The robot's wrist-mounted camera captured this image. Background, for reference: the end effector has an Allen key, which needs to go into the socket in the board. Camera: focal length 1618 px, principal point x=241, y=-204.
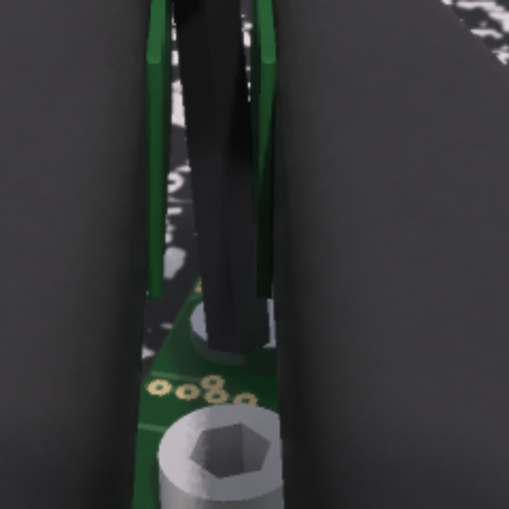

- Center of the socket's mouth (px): x=230, y=450
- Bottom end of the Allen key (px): x=239, y=337
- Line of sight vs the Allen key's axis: 57°
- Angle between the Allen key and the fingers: 93°
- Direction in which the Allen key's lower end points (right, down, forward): [0.08, 0.96, 0.26]
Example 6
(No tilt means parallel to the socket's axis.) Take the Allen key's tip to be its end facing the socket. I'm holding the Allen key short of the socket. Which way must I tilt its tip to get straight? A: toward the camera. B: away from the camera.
B
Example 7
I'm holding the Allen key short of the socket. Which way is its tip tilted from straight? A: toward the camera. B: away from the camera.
A
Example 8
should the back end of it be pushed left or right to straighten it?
right
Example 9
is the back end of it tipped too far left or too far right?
left
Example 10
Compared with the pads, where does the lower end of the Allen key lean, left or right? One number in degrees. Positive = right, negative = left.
+5
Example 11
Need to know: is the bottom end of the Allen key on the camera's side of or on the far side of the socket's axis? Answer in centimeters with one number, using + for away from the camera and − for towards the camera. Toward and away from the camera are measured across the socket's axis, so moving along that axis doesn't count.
+0.34
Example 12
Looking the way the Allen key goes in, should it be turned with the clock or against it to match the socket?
With it
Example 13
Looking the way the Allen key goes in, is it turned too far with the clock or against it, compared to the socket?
Against it
